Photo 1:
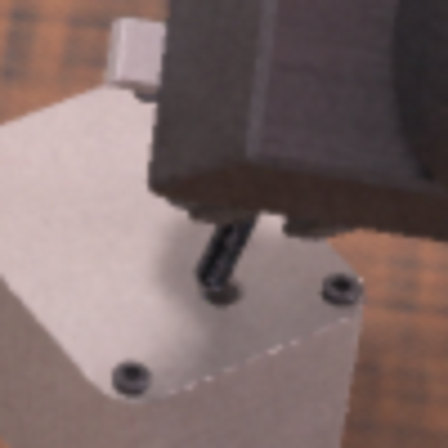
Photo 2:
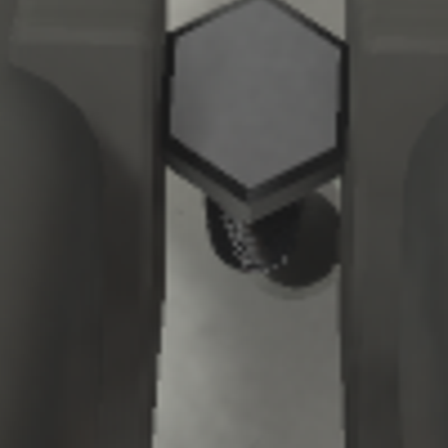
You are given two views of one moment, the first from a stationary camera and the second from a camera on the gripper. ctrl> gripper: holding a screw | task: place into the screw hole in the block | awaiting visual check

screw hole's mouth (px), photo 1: (221, 289)
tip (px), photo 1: (210, 278)
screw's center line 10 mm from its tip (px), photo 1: (230, 236)
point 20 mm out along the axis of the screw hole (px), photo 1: (232, 202)
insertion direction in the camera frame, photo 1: [-0.02, 0.68, 0.73]
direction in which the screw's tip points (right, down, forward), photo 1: [-0.26, 0.66, 0.71]
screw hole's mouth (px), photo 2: (293, 234)
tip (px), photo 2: (252, 226)
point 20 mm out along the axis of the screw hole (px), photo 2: (216, 169)
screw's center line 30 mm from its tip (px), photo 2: (254, 124)
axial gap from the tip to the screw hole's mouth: 2.8 mm
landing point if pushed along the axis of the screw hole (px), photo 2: (262, 235)
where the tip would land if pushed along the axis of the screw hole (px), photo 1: (208, 289)

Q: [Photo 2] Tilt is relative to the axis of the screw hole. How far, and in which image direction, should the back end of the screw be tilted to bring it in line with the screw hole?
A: 13.8° to the left

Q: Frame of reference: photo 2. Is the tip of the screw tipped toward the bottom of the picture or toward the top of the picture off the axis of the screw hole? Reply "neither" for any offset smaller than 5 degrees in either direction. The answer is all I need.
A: neither

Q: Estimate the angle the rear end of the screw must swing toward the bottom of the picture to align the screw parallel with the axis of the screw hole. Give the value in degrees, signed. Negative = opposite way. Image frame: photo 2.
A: -1.0

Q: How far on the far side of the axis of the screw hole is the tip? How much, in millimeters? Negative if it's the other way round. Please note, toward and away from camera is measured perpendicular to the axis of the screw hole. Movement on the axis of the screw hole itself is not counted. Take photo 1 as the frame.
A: -0.4
